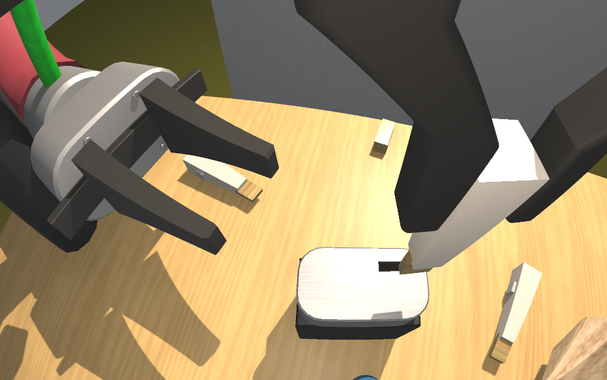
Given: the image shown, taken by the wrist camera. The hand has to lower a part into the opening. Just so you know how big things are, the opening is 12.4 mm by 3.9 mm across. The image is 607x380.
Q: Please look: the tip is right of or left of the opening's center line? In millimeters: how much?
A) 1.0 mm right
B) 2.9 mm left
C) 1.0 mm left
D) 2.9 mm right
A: D
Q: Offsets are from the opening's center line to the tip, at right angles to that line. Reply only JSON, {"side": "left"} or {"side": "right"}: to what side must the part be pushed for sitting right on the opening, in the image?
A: {"side": "left"}
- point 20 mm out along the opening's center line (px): [404, 248]
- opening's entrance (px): [393, 266]
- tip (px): [413, 268]
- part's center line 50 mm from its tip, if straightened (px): [468, 198]
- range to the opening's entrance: 14.0 cm
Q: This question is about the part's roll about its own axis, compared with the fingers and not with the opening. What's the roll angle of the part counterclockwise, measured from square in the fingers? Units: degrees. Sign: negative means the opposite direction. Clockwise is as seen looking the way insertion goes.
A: 0.0
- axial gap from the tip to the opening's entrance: 18.3 mm
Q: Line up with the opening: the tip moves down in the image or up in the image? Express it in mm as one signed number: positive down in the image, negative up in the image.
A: -8.0
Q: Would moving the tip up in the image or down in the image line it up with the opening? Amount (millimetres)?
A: up, 8.0 mm
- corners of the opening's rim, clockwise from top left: [379, 262], [406, 262], [406, 270], [379, 270]
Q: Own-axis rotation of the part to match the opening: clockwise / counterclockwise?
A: clockwise
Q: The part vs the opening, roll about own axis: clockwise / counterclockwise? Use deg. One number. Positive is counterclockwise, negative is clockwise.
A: 4.7
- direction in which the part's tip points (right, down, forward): [0.03, 0.56, 0.83]
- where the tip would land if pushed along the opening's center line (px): [401, 283]
